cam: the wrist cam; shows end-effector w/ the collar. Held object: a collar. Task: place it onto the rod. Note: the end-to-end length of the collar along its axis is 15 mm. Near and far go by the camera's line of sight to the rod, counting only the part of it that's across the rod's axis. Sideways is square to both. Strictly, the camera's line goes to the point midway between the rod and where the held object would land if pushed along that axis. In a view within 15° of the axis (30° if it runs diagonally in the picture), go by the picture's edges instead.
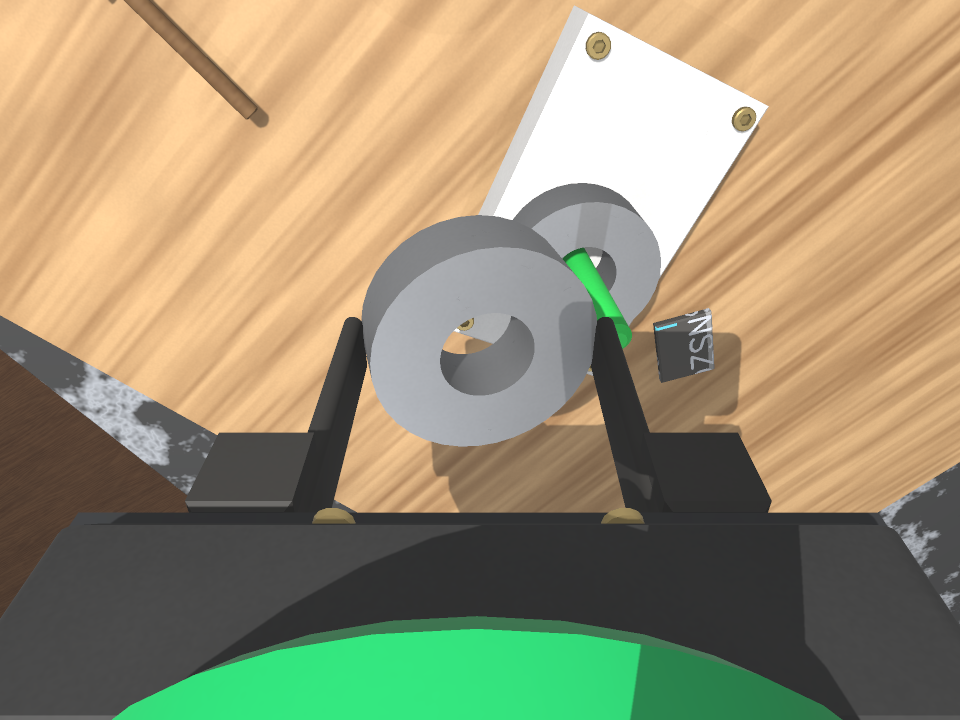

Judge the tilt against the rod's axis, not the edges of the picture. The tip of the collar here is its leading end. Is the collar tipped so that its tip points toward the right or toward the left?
Its tip points toward the left.

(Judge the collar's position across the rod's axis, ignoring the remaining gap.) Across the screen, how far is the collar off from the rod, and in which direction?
29 mm to the left

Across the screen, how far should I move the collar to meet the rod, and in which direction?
29 mm to the right

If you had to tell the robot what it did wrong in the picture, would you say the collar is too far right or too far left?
I'd say it's too far left.

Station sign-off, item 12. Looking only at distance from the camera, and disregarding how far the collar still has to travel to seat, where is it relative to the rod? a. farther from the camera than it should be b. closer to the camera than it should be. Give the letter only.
b

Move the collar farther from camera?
Yes
